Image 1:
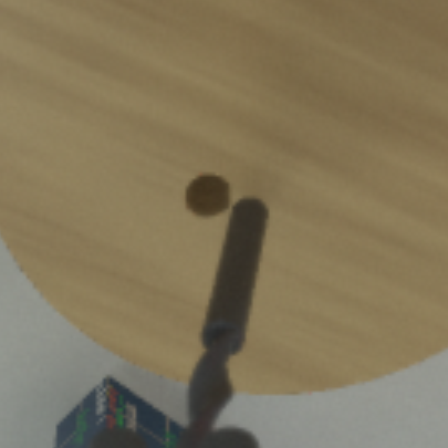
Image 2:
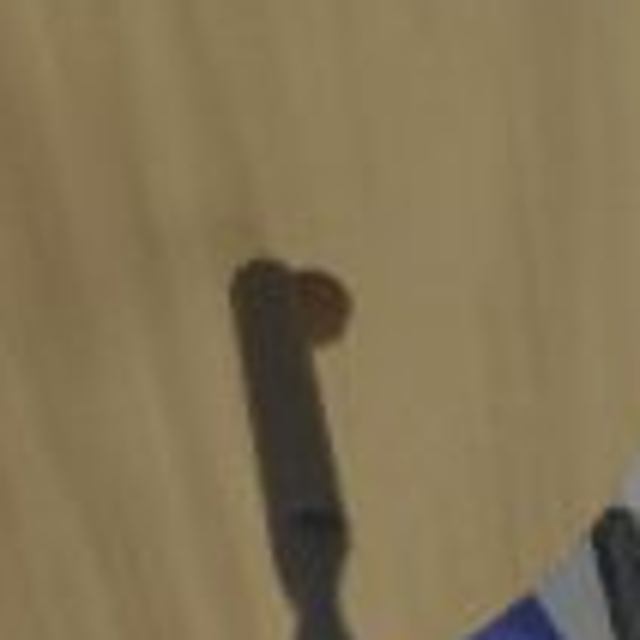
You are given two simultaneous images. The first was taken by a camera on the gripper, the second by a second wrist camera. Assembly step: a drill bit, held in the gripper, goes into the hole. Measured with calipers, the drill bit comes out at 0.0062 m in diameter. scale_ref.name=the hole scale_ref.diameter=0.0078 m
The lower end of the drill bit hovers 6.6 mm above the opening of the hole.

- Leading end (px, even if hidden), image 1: (250, 212)
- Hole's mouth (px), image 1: (208, 196)
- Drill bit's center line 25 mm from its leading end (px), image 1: (232, 294)
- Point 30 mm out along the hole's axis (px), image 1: (213, 286)
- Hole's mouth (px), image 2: (309, 311)
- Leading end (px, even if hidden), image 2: (262, 285)
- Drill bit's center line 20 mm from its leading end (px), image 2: (286, 410)
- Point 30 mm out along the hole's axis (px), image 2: (304, 467)
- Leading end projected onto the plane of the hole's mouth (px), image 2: (265, 255)
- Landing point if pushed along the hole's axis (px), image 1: (248, 194)
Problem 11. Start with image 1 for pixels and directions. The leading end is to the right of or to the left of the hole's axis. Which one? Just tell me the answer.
Right
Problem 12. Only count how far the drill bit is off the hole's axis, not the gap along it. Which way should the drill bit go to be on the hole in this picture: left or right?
left
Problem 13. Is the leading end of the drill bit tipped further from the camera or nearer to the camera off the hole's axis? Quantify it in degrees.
1° nearer
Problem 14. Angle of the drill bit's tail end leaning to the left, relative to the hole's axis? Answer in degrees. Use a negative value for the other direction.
+10
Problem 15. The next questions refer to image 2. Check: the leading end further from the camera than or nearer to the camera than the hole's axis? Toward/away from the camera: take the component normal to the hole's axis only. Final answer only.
Nearer
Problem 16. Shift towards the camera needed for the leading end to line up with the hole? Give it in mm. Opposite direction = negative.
-5
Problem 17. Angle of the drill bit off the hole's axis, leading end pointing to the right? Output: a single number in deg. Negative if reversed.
-8
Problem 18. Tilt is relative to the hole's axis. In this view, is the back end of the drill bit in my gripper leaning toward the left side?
No
